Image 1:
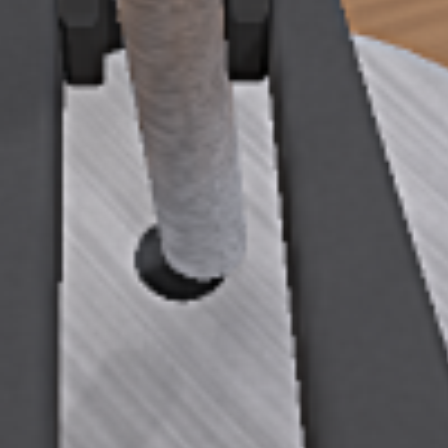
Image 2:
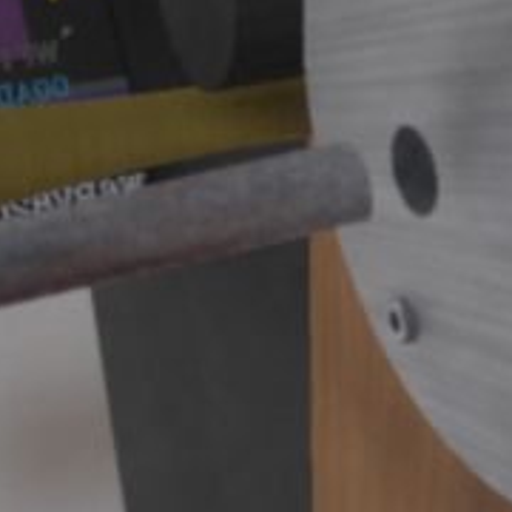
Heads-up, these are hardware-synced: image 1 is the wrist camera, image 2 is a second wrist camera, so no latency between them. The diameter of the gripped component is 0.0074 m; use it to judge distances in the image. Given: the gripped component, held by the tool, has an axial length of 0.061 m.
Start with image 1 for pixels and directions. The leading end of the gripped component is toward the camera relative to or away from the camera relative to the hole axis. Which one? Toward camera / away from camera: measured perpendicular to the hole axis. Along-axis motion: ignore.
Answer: Toward
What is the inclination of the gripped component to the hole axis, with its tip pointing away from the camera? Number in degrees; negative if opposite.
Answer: 0
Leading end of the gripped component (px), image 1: (204, 241)
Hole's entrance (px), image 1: (182, 259)
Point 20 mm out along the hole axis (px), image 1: (177, 150)
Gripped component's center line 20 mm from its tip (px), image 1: (188, 126)
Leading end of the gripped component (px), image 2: (353, 181)
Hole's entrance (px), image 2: (413, 171)
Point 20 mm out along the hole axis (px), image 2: (207, 209)
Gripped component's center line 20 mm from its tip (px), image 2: (139, 231)
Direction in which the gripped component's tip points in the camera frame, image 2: [0.97, -0.21, 0.11]
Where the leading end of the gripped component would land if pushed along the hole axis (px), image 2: (426, 167)
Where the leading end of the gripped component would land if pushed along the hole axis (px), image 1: (205, 276)
